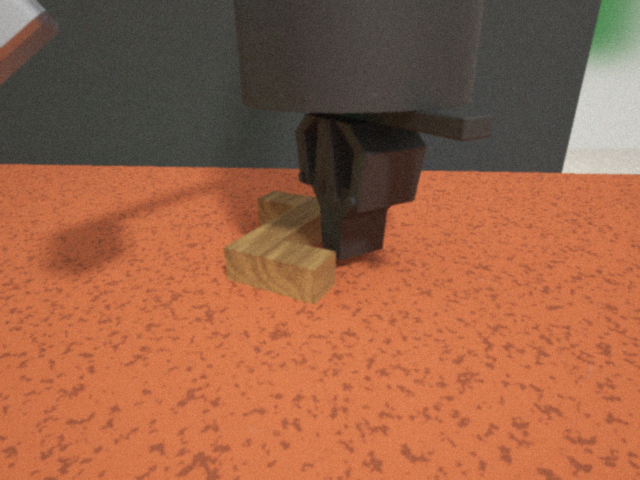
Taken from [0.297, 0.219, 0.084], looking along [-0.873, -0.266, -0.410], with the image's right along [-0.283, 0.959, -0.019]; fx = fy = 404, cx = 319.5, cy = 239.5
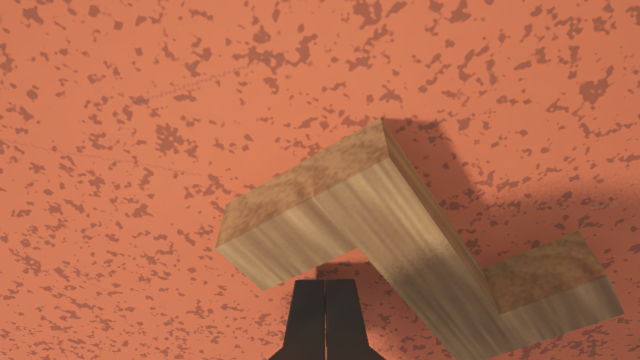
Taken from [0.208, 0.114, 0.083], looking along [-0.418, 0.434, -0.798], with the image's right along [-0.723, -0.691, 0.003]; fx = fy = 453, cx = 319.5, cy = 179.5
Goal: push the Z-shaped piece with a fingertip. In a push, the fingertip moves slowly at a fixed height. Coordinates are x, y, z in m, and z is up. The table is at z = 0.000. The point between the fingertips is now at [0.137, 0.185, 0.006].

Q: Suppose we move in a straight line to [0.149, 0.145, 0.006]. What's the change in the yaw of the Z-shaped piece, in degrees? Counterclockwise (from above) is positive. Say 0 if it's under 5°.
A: -30
